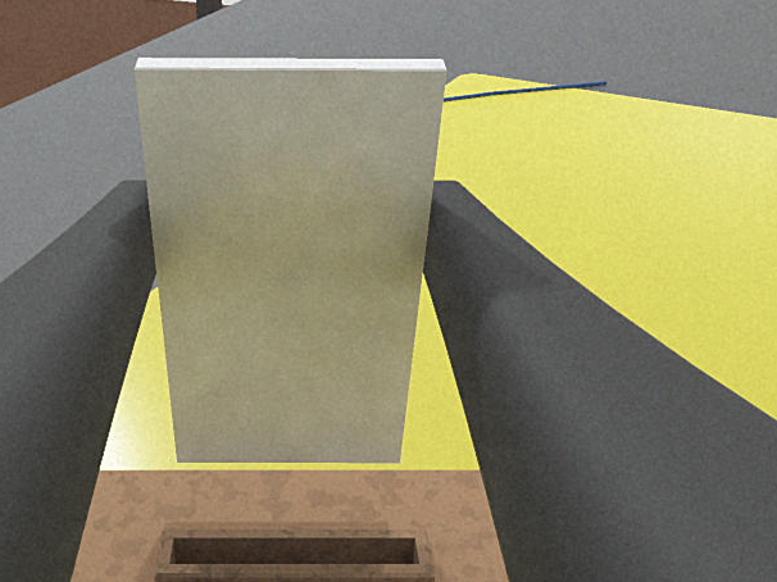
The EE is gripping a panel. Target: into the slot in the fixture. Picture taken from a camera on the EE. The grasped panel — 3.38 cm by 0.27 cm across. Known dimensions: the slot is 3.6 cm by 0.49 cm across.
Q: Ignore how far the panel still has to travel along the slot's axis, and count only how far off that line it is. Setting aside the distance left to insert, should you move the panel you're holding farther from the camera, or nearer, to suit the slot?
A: Nearer

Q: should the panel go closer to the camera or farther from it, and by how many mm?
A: closer to the camera, 10.3 mm

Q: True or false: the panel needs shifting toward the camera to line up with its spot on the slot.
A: True

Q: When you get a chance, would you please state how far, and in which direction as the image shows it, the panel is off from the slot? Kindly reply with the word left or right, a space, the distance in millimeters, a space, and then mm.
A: left 0.9 mm

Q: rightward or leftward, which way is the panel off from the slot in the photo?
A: leftward

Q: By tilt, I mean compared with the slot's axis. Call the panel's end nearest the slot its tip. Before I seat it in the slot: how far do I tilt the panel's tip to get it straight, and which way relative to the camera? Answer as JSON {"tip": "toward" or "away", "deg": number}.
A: {"tip": "toward", "deg": 10}

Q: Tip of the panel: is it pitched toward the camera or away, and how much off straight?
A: Away, 10°
